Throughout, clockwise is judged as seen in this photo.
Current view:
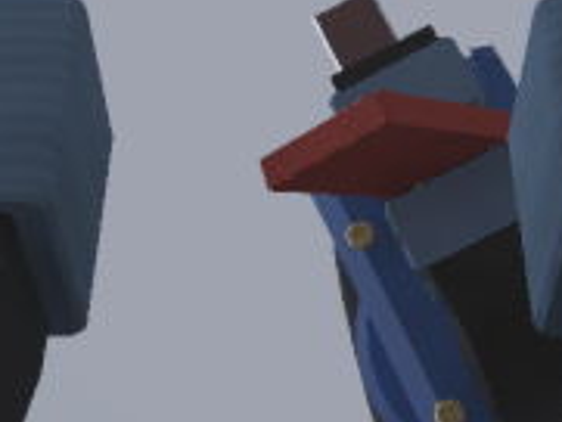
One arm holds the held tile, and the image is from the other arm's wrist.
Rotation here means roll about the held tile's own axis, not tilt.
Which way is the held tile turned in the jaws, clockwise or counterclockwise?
clockwise

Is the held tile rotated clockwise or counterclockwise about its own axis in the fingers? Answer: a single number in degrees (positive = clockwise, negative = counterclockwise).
10
